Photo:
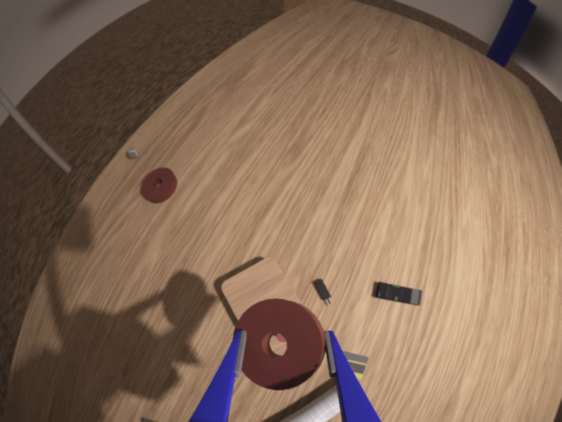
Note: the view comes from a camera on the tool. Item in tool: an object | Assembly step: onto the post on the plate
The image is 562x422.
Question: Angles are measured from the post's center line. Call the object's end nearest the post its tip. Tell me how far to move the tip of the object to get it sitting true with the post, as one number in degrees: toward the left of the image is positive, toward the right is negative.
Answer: 20°
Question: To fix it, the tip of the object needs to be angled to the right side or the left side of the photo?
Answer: It needs to be angled to the left side.
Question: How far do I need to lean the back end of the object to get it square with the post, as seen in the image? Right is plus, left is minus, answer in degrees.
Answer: 20°
